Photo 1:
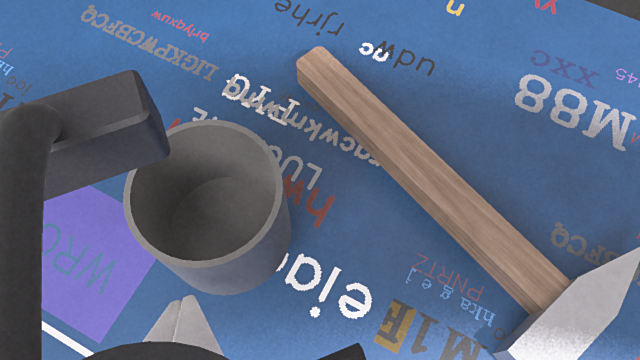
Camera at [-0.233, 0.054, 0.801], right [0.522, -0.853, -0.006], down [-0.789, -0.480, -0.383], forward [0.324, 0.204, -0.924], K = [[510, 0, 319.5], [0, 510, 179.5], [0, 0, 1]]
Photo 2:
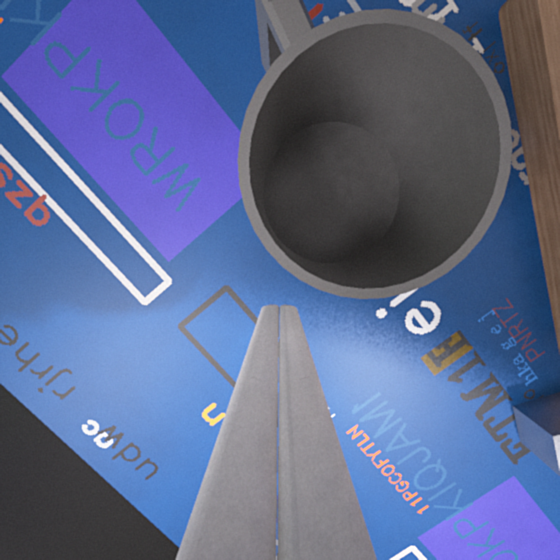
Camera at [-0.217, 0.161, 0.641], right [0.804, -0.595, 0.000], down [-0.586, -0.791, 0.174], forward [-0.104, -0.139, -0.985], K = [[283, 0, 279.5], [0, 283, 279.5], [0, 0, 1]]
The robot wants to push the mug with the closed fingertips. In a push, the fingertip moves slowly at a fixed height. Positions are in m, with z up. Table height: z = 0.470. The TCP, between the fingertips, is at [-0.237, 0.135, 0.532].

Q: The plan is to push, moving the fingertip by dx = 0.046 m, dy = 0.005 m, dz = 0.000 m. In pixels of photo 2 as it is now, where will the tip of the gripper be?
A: [367, 233]

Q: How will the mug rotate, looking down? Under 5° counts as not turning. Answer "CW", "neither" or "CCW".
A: CCW
